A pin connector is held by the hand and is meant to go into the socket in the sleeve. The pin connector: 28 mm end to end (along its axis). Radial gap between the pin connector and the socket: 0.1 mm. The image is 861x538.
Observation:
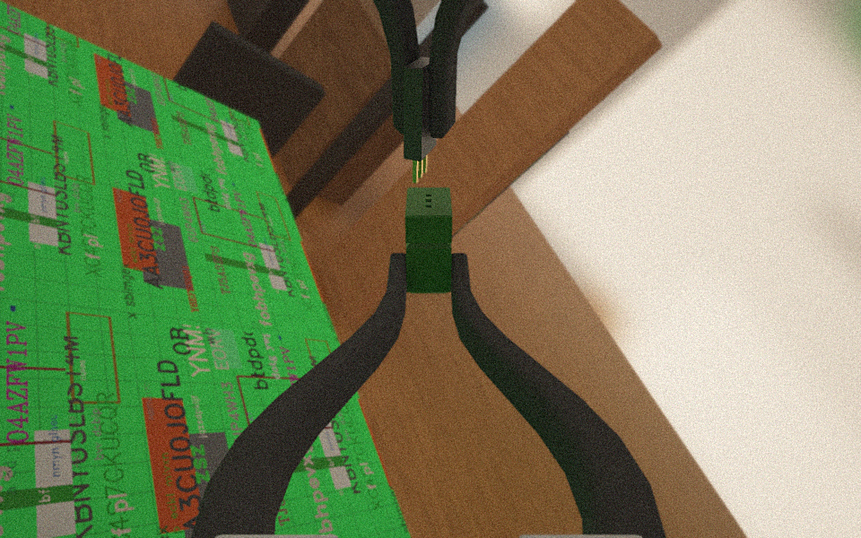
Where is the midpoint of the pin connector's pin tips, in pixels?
[419, 177]

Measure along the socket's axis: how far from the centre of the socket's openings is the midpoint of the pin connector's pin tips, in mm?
7 mm

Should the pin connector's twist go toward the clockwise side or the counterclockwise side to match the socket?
counterclockwise

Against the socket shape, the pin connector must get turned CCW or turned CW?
CCW

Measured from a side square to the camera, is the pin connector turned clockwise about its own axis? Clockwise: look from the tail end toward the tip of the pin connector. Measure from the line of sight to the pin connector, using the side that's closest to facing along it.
yes

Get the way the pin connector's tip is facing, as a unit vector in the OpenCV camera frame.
[-0.02, 0.84, 0.54]

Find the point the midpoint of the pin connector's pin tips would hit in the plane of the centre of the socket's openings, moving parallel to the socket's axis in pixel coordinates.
[420, 201]

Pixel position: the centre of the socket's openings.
[428, 200]

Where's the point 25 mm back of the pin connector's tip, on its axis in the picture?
[421, 74]

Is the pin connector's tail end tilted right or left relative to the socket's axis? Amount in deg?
right, 1 deg

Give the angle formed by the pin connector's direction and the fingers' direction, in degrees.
2 deg

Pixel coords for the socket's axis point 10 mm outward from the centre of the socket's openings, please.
[428, 163]

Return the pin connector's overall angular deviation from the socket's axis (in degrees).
2 deg
